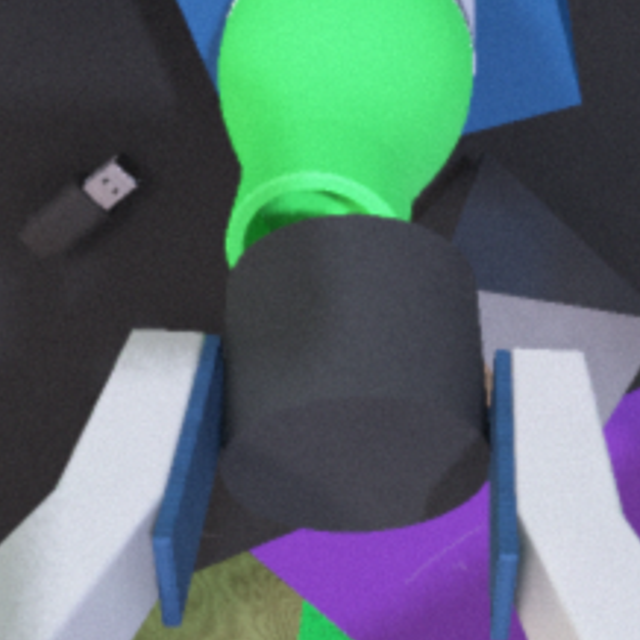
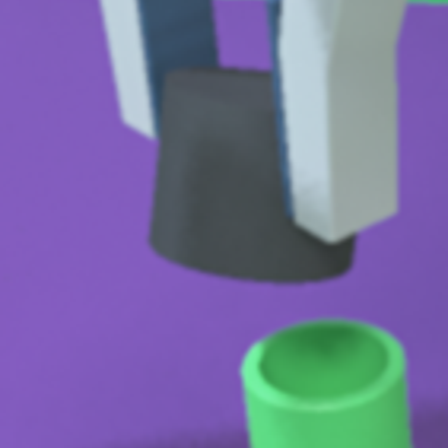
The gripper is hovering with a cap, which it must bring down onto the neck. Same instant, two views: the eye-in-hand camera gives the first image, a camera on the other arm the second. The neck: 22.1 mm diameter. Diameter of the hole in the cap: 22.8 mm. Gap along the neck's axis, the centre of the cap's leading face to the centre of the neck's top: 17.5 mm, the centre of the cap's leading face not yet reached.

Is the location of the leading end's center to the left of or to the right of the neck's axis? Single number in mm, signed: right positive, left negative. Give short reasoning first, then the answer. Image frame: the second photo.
Leading end at (250, 253), neck at (323, 361)
Gap along the axis ≈ 17.5 mm
Pushed straight on, it lands at (262, 363)
Its miss has a component of 60.7 px left
Scale that way ≈ 7.34 px/mm
Offset = 60.7 / 7.34 = 8.3 mm
Answer: -8.3
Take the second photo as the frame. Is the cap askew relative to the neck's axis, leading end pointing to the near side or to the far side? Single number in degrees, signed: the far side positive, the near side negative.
-15
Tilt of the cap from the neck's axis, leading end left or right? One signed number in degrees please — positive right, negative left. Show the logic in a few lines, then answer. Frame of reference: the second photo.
Leading end at (250, 253)
20 mm back along its center line: (268, 106)
If it were straight, that would be at (236, 119)
The difference has a component of 33.6 px right
At about 7.81 px/mm, that's 33.6 / 7.81 = 4.3 mm
Its rear end leans asin(4.3 / 20) = 12° that way, so its leading end points left
Answer: -12
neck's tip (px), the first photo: (316, 254)
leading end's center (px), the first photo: (352, 294)
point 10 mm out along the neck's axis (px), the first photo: (308, 300)
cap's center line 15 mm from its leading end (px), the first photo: (355, 410)
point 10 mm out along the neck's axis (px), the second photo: (318, 299)
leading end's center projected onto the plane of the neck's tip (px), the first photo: (362, 212)
